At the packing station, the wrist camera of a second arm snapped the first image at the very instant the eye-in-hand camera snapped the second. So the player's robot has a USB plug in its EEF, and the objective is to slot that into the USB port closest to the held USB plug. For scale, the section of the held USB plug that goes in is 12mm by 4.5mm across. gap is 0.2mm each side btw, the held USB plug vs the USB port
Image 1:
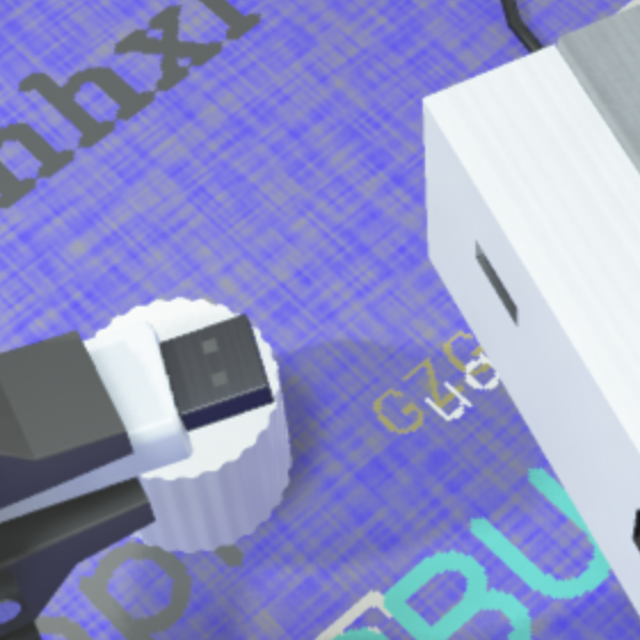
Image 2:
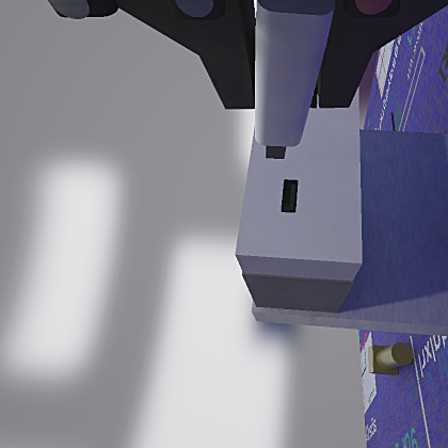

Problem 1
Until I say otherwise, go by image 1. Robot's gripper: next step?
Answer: Swing the USB plug's rear end 5° toward the bottom of the picture and 10° nearer to the camera, pivoting on its leading end. Twist it 5° clockwise, as seen from its rear end. Shift the USB plug 3.2 mm toward the bottom of the picture and 1.7 mm further from the camera. Then guide it straight in.
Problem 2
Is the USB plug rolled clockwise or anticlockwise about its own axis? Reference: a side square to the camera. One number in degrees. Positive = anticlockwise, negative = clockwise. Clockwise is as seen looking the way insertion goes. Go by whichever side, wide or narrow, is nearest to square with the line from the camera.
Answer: 35
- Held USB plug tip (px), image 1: [261, 357]
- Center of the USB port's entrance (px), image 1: [496, 282]
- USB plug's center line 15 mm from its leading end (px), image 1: [150, 394]
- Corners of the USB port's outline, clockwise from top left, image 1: [475, 238], [518, 308], [517, 327], [475, 257]
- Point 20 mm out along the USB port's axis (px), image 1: [359, 341]
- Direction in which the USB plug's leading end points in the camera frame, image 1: [0.95, -0.32, 0.02]
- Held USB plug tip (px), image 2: [275, 136]
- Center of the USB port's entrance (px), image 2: [289, 195]
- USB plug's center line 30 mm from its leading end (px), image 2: [285, 46]
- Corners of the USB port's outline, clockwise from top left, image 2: [283, 179], [298, 180], [295, 213], [280, 212]
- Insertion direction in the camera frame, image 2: [0.01, 0.46, 0.89]
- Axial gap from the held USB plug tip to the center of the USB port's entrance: 33.0 mm
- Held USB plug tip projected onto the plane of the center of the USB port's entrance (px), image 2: [279, 200]
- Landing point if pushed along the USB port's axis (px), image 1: [489, 259]
